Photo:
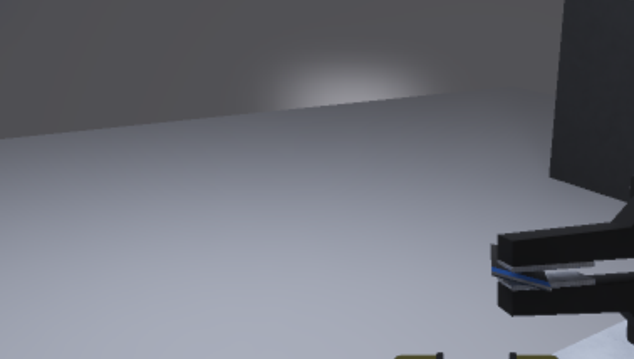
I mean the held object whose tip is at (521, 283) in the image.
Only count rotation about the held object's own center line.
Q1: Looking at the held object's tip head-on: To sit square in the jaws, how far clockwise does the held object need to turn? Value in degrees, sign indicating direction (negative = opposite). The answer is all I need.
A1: -16
